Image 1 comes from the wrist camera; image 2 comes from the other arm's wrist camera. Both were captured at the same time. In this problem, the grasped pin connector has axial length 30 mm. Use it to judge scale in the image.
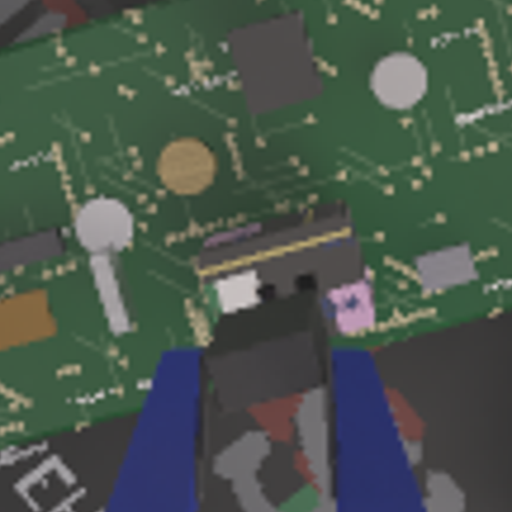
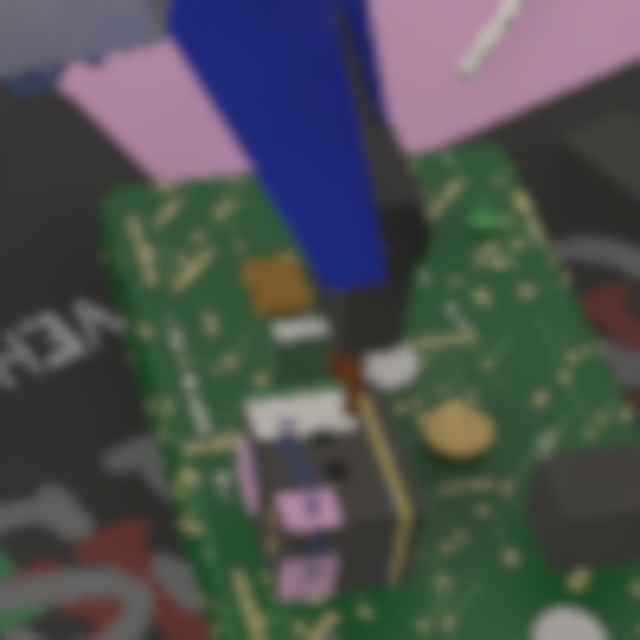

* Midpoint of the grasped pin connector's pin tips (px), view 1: (279, 304)
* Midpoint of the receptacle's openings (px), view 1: (285, 289)
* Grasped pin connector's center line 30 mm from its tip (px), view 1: (264, 372)
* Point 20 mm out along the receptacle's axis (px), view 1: (277, 329)
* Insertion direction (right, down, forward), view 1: [0.06, -0.15, 0.99]
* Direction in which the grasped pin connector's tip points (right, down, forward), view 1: [0.06, -0.16, 0.99]
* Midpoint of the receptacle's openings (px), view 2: (333, 451)
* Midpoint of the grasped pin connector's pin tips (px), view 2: (343, 394)
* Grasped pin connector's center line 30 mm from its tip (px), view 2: (377, 165)
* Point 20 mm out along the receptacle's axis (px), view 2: (354, 312)
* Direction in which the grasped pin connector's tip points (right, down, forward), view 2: [0.03, 0.64, 0.76]
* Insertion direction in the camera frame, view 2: [0.03, 0.65, 0.76]
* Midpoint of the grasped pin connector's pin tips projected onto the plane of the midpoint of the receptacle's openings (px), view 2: (335, 448)
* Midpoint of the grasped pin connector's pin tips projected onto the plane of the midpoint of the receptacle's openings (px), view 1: (283, 288)
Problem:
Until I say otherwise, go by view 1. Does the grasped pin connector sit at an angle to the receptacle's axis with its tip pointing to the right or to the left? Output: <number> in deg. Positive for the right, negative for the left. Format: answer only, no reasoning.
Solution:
0
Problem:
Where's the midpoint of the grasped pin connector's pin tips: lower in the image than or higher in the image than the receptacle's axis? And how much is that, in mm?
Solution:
0 mm
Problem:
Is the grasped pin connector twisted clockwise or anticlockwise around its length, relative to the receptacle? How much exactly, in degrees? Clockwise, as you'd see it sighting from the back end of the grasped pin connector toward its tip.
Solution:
0°
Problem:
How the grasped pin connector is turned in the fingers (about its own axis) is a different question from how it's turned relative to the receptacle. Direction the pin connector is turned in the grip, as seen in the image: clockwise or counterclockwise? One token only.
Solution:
counterclockwise
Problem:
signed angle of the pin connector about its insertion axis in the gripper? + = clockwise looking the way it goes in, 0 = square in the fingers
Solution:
-17°
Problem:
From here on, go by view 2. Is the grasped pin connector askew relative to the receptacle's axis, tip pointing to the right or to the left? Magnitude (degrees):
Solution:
0°
